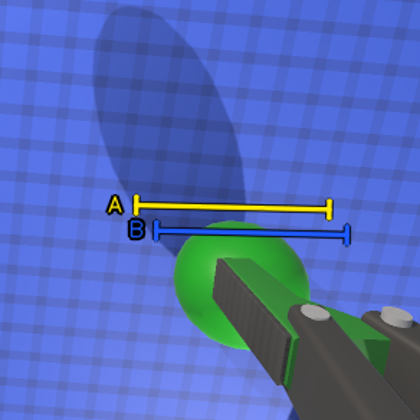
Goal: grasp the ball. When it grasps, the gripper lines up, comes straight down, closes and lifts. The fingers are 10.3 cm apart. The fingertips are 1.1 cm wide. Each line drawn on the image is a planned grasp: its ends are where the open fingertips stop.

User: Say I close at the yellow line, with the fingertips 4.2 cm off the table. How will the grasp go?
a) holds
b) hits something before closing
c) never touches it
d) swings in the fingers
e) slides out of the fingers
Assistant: c
